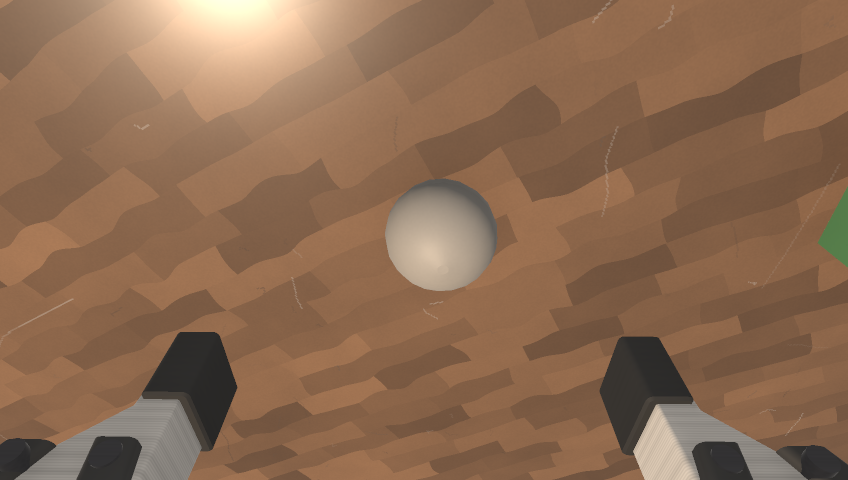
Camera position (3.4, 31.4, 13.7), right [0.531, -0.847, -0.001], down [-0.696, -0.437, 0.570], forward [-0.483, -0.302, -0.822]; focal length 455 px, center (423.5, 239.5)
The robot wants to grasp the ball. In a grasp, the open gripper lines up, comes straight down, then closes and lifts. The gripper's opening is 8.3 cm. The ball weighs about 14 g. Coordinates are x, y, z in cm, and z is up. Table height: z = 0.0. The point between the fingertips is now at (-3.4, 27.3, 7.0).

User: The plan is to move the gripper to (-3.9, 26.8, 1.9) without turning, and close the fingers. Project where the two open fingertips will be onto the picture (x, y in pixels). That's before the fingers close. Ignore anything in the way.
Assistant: (297, 251) and (555, 254)

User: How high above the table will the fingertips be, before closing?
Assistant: 1.9 cm

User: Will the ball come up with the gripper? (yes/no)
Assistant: yes

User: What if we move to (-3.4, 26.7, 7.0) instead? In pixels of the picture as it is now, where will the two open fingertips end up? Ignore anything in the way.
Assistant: (255, 370) and (626, 374)

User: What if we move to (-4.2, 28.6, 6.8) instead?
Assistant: (166, 353) and (537, 357)
